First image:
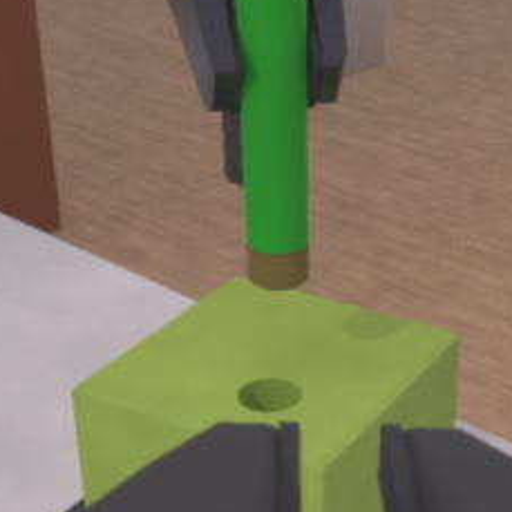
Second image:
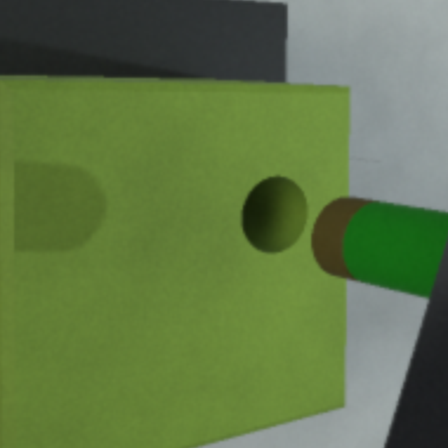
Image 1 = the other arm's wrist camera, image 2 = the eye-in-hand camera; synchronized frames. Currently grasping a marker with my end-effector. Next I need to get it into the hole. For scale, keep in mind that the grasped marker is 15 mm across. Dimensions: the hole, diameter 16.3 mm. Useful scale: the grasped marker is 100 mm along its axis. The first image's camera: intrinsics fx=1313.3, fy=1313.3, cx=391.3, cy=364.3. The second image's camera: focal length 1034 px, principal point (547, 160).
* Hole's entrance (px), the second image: (275, 214)
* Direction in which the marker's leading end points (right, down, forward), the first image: [-0.02, 0.87, 0.50]
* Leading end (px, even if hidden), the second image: (341, 235)
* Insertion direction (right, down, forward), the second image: [-0.75, -0.08, 0.65]
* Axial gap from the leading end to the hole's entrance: 29.7 mm
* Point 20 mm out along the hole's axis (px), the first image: (267, 324)
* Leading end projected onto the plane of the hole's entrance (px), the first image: (281, 384)
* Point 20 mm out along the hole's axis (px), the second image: (334, 226)
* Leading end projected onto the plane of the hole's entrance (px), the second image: (250, 217)
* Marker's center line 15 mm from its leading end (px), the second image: (394, 246)
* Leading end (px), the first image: (278, 278)
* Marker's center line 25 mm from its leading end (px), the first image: (276, 181)

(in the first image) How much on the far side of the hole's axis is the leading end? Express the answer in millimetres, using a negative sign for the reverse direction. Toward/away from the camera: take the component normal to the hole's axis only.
5.0
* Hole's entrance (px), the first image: (269, 394)
